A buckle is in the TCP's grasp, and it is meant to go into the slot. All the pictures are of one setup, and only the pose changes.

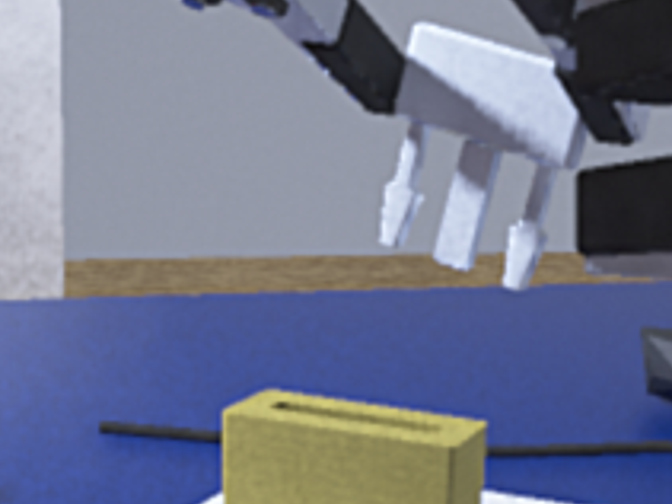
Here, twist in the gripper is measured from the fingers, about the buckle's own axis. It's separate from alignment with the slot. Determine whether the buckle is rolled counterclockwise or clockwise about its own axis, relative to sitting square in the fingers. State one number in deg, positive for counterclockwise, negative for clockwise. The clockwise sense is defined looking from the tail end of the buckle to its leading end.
0
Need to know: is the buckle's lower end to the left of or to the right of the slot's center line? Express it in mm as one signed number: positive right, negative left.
+19.3
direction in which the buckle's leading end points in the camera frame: [-0.26, 0.94, 0.22]
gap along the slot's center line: 31.9 mm

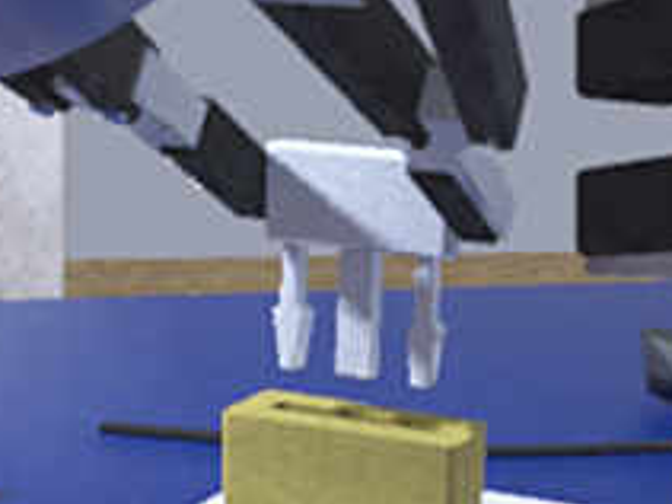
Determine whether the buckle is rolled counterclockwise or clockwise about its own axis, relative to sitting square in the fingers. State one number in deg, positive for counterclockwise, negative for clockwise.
0
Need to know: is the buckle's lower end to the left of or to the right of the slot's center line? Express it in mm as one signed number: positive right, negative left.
0.0
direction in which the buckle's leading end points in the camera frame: [-0.06, 0.98, 0.20]
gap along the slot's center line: 9.2 mm

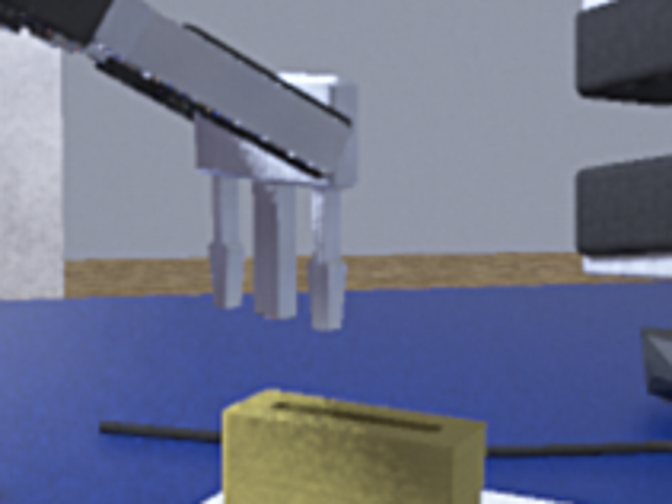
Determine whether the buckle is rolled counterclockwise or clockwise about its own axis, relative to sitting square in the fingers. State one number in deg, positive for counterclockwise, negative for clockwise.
+22
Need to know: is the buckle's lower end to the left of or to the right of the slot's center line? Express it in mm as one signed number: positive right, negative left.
-16.7
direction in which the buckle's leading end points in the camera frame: [-0.03, 0.98, 0.19]
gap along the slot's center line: 23.4 mm

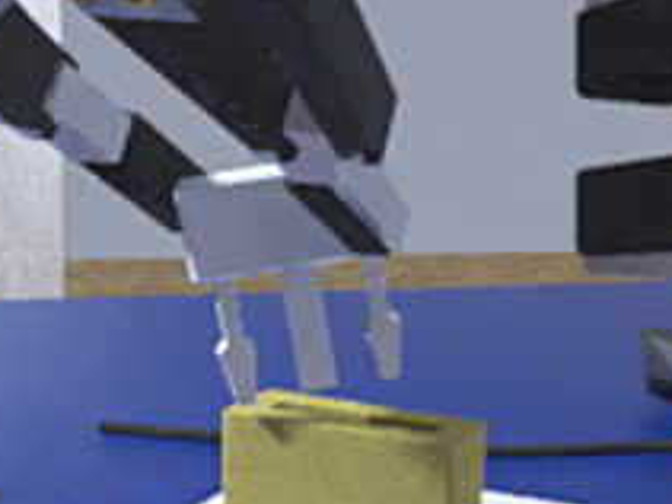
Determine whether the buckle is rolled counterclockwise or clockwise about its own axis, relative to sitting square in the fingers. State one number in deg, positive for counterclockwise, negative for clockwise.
+31
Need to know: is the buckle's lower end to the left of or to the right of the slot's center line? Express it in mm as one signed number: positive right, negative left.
-7.7
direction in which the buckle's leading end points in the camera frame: [0.11, 0.95, 0.30]
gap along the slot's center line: 6.2 mm

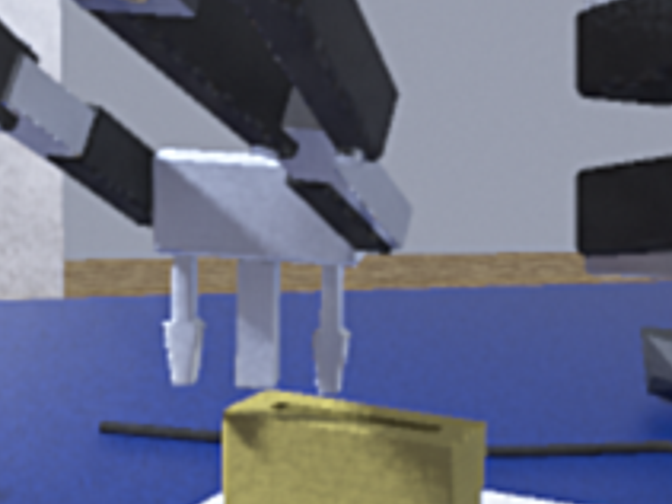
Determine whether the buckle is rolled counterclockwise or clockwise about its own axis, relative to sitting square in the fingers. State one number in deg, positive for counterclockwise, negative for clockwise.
+16
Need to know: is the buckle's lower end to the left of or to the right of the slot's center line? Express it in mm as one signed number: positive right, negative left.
-20.4
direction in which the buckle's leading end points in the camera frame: [-0.06, 0.98, 0.20]
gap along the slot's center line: 6.6 mm

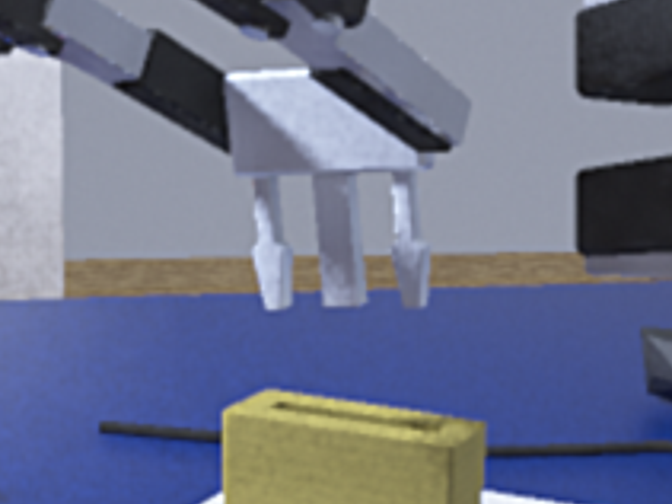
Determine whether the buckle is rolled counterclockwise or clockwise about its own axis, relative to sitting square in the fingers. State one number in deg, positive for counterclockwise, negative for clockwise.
+17
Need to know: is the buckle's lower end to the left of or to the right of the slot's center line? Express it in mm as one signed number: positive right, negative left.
-2.7
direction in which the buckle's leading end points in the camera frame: [0.06, 0.98, 0.19]
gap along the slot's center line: 25.3 mm

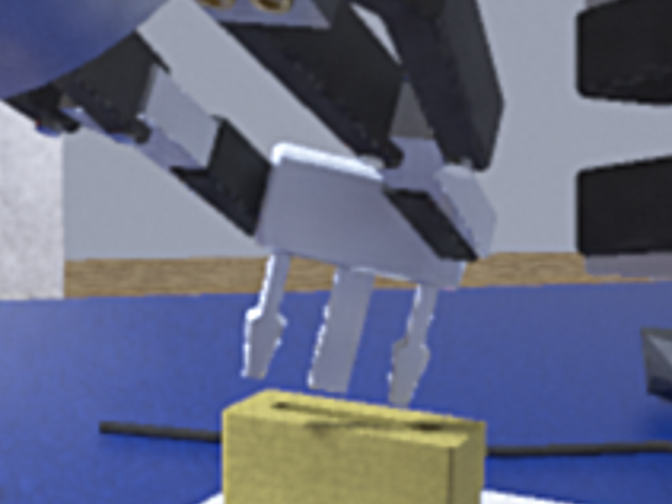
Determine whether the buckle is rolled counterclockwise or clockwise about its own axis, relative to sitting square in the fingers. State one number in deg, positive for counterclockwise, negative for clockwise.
+28
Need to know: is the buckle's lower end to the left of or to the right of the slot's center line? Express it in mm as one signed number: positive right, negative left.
-6.1
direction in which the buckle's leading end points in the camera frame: [-0.28, 0.93, 0.26]
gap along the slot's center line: 7.2 mm

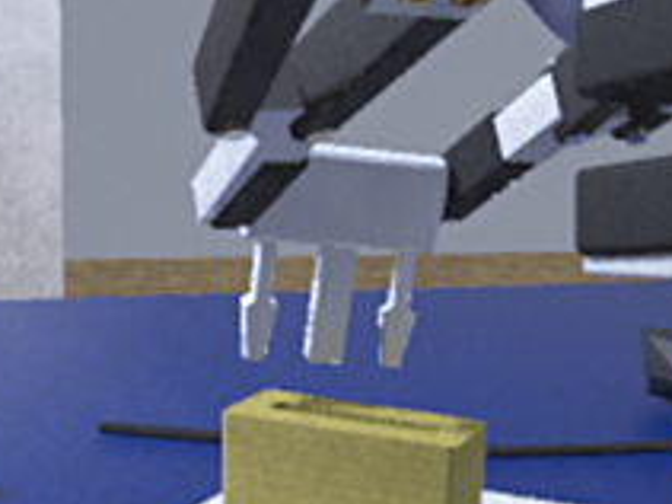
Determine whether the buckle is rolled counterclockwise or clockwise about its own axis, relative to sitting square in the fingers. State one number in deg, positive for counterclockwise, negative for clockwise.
-15
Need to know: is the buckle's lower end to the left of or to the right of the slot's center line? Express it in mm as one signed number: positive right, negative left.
-7.4
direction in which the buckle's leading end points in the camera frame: [-0.19, 0.93, 0.30]
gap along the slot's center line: 8.7 mm
